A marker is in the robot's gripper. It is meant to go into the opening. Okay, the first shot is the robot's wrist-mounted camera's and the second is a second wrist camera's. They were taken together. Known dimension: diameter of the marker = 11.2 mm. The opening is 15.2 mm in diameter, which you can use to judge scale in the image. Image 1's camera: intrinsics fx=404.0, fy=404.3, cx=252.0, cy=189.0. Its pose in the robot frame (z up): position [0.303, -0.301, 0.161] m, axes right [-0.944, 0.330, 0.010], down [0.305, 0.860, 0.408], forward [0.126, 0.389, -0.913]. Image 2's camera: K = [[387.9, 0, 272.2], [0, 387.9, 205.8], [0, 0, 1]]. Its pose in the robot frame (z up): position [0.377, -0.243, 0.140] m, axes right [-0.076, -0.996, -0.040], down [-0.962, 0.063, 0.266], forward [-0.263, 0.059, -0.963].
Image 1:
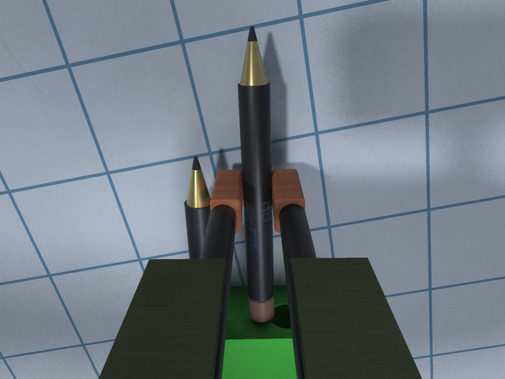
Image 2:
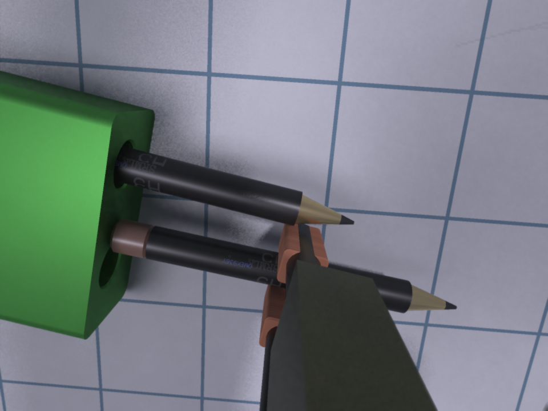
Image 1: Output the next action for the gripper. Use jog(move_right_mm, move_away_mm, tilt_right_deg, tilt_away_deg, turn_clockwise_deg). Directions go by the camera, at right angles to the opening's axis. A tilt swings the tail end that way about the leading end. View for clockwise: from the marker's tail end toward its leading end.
jog(11.2, 0.9, 1, -2, 0)
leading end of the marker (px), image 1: [261, 315]
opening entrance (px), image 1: [287, 315]
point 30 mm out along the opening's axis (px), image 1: [288, 257]
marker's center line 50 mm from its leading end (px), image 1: [258, 212]
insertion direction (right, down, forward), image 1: [0.01, 0.91, 0.41]
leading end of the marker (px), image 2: [116, 234]
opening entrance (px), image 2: [110, 264]
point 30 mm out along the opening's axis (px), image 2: [197, 286]
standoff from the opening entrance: 0.3 mm
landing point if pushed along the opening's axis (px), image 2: [115, 234]
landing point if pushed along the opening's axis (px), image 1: [261, 315]
